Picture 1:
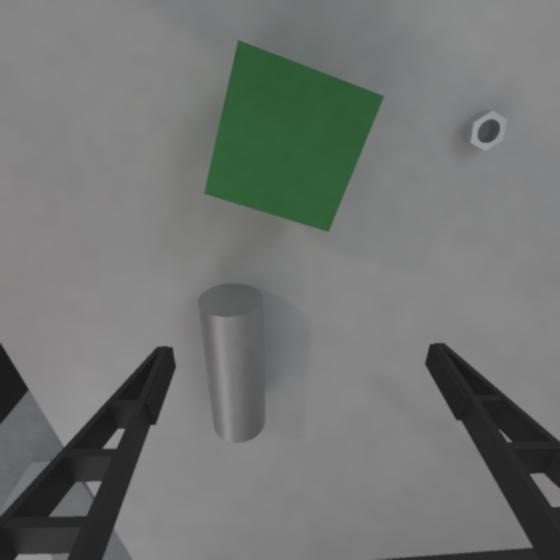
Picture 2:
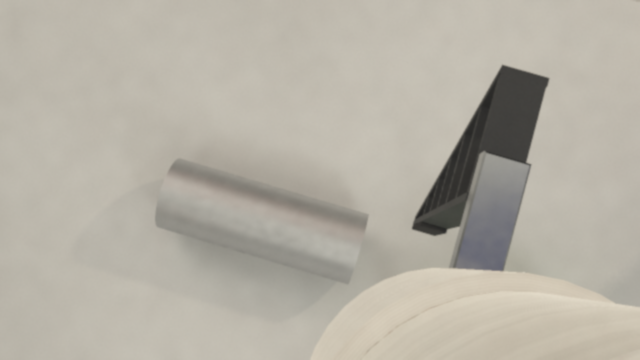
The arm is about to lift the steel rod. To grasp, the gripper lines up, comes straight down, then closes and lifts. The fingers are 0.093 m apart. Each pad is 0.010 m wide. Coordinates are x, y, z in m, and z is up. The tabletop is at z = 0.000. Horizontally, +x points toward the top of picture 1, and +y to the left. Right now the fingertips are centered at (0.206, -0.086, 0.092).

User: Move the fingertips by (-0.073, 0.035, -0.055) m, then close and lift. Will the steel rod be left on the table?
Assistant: Yes.
